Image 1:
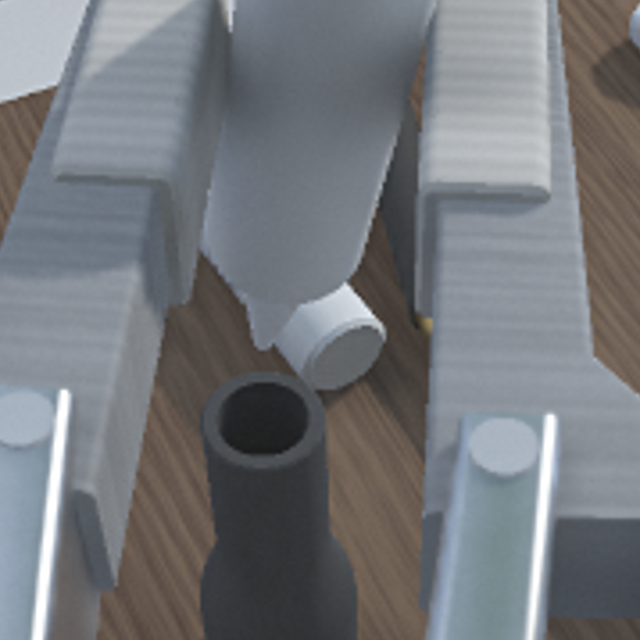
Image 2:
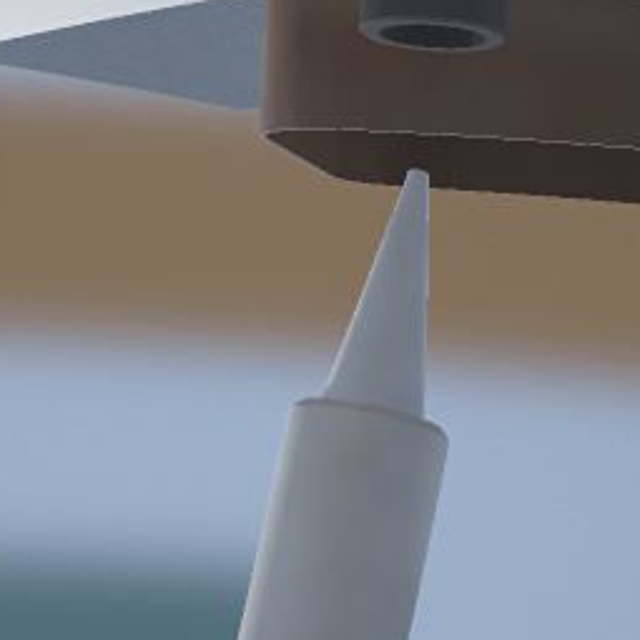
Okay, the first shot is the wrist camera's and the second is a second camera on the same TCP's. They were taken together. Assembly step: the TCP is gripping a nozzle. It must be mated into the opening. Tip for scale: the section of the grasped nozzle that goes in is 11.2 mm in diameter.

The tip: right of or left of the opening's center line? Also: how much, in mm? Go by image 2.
Left, 0.8 mm

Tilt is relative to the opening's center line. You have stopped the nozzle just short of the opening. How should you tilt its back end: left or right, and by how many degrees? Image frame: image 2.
Right, 6.7°

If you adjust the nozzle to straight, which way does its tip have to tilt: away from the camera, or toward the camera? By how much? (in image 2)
Toward the camera, 15.0 degrees

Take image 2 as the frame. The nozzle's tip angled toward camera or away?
away
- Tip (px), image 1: (263, 341)
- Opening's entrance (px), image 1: (263, 418)
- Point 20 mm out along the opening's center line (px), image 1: (254, 320)
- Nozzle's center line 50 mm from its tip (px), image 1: (307, 127)
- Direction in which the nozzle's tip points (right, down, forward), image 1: [-0.13, 0.55, 0.82]
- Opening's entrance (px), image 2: (433, 36)
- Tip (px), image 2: (418, 173)
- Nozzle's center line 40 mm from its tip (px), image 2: (345, 537)
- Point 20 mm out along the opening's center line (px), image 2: (423, 217)
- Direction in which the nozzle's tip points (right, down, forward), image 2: [0.22, -0.97, 0.11]
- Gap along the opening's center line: 15.2 mm
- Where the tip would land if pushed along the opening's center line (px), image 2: (426, 37)
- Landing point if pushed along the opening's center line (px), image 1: (268, 415)

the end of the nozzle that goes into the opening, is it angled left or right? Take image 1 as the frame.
left

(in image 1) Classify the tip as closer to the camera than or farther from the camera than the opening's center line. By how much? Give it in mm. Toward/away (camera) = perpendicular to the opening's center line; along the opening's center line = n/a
Farther, 0.4 mm
